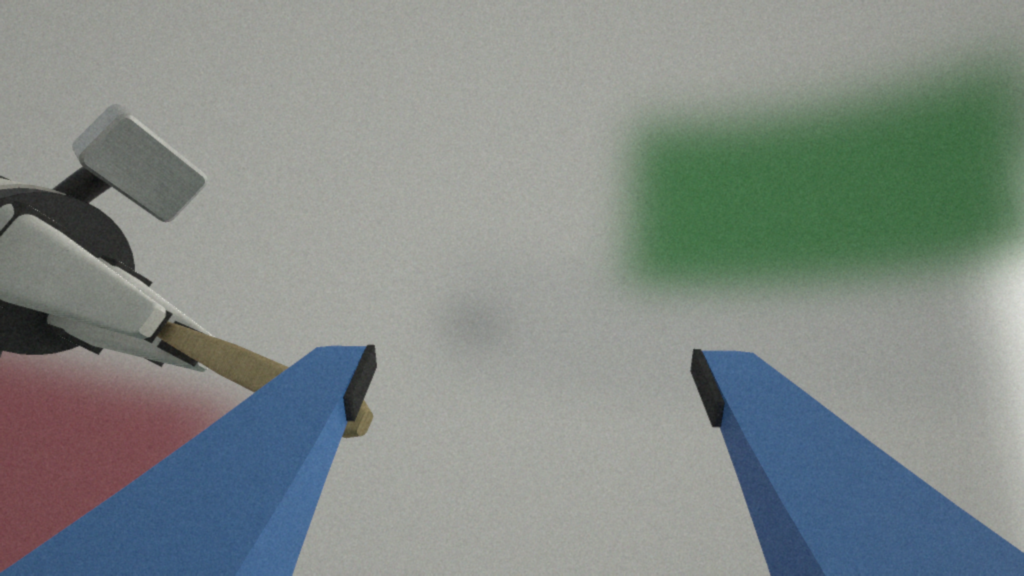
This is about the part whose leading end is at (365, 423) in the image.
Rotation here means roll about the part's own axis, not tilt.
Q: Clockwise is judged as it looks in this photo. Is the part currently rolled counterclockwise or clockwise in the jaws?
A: Counterclockwise
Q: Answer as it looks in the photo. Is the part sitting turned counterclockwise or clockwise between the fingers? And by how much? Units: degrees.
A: 7° counterclockwise
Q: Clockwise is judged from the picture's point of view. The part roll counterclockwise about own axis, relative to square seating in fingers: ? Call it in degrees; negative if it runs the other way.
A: 7
